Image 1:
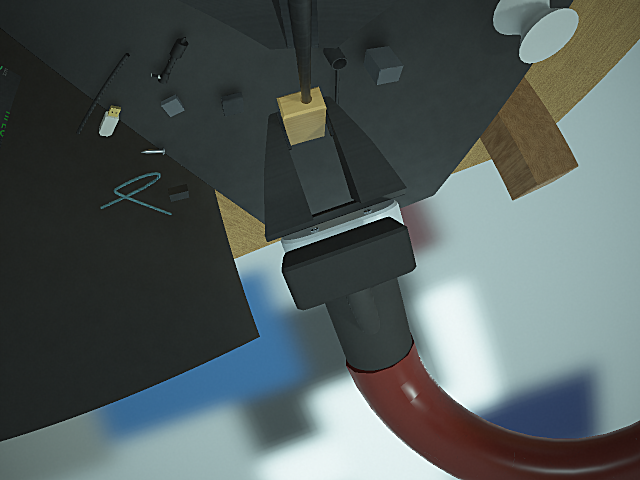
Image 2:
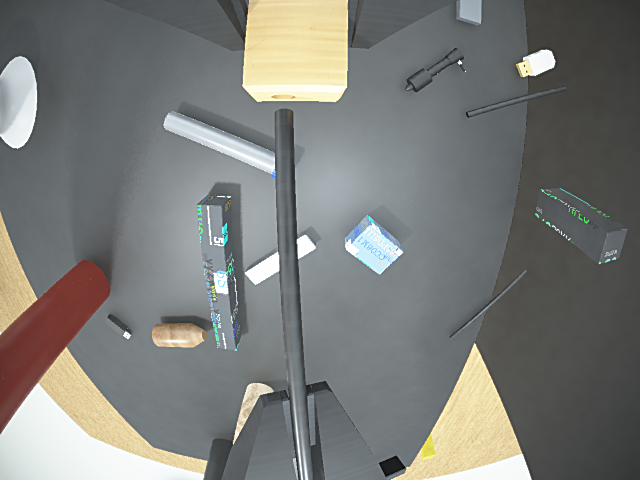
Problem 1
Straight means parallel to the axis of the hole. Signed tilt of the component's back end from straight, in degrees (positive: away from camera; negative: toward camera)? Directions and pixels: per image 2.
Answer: -16°
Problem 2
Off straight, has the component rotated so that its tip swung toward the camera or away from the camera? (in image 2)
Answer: Away from the camera
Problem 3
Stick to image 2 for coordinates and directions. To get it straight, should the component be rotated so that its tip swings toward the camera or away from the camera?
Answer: Toward the camera
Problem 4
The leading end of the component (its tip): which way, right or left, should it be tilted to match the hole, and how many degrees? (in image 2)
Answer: Right, 2°
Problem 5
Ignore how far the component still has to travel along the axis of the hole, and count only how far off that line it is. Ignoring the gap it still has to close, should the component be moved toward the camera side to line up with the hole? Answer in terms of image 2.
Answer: No
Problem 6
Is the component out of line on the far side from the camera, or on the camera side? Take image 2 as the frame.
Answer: On the camera side, 2 mm.
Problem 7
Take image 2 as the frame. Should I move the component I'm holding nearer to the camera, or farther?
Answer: I should move it farther.
